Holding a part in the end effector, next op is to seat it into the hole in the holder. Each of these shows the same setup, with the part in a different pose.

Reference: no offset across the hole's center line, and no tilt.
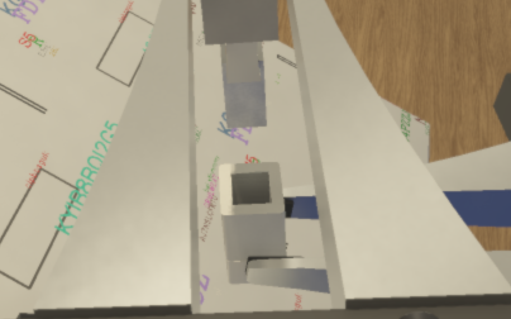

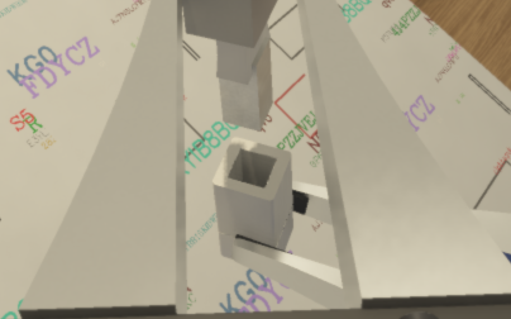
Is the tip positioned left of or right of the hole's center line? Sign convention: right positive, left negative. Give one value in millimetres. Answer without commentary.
0
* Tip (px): x=248, y=113

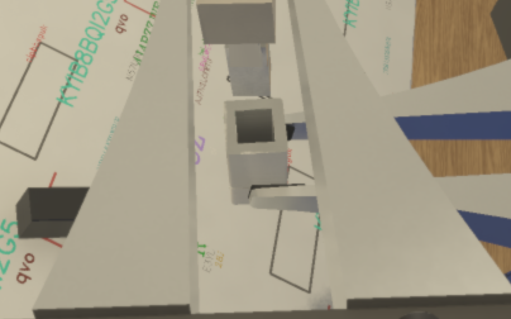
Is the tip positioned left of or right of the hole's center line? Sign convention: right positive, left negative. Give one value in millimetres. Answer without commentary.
0
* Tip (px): x=252, y=80

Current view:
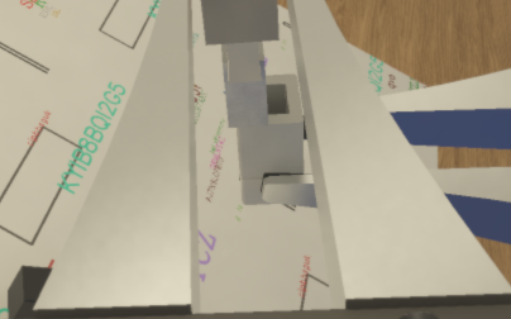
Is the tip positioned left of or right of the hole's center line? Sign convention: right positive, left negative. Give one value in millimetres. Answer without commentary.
-5
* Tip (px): x=247, y=112

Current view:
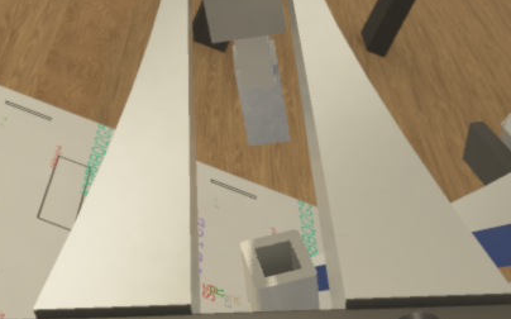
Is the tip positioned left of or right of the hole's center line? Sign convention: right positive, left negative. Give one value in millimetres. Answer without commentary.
1
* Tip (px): x=268, y=130

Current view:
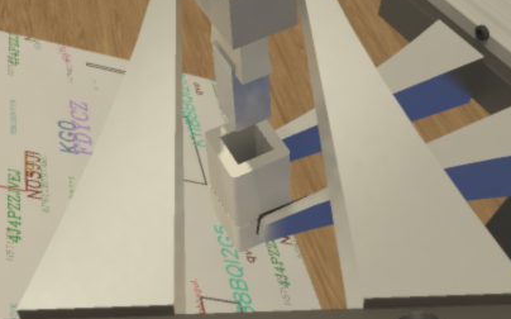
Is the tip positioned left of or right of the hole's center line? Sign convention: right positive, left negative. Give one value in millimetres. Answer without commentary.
0
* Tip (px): x=244, y=112

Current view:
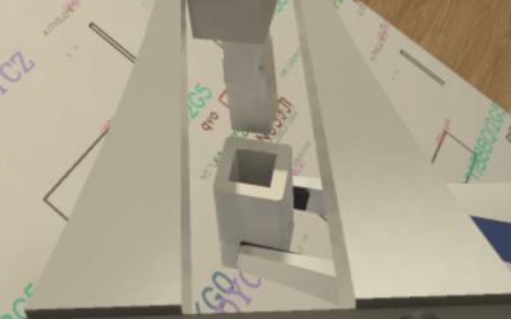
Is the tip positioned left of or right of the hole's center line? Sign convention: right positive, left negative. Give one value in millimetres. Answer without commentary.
1
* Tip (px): x=255, y=118

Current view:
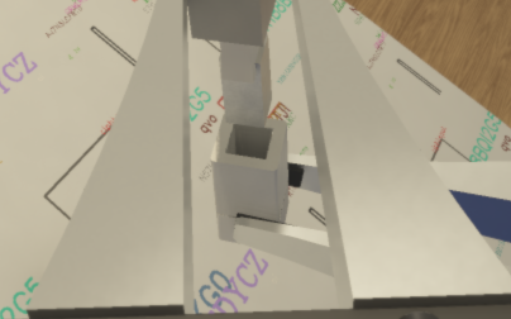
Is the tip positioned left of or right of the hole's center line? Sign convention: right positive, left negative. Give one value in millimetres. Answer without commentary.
0
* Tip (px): x=249, y=111
